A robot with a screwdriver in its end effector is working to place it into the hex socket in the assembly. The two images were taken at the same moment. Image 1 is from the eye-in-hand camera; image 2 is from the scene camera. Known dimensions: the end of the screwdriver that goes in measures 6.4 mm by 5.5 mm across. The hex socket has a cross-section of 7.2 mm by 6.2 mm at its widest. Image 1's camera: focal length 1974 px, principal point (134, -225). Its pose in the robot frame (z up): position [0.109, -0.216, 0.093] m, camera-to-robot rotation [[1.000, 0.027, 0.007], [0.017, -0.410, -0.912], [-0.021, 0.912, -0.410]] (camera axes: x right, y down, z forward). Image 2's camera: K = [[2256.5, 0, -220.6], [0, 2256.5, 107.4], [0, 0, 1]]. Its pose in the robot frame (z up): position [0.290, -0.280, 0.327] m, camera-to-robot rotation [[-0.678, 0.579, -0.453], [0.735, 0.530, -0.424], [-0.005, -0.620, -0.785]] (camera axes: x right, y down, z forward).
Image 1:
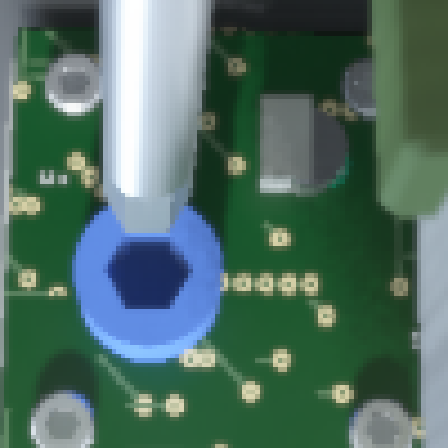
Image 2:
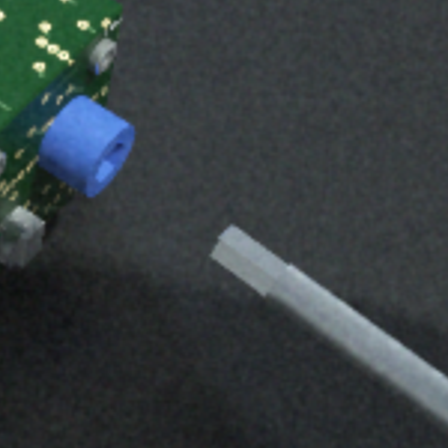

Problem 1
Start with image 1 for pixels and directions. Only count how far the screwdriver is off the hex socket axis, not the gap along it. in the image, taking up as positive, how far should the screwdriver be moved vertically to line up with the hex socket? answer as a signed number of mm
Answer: -2 mm
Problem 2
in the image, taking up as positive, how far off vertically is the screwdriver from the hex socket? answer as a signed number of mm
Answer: +2 mm
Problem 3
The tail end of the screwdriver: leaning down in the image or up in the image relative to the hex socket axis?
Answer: up
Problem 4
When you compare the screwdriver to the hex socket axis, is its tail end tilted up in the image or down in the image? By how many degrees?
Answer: 5° up
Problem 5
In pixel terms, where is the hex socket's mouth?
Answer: (148, 269)
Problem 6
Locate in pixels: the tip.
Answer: (147, 196)
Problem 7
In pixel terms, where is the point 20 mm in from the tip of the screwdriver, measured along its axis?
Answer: (151, 105)
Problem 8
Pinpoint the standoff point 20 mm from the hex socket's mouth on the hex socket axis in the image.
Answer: (145, 219)
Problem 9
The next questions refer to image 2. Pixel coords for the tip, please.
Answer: (221, 240)
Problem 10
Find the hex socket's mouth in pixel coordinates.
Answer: (110, 161)
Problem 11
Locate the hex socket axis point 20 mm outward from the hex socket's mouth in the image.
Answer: (225, 234)
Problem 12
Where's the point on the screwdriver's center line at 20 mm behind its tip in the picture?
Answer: (337, 325)
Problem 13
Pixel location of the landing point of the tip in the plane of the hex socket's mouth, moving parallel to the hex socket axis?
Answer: (108, 169)
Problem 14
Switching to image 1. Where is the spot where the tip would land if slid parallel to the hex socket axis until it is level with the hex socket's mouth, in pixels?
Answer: (149, 247)
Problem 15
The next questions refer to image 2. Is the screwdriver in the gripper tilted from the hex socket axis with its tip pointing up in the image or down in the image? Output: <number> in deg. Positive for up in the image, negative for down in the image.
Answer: 4
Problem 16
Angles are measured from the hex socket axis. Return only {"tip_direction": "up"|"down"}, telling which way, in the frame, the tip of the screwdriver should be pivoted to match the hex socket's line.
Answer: {"tip_direction": "down"}
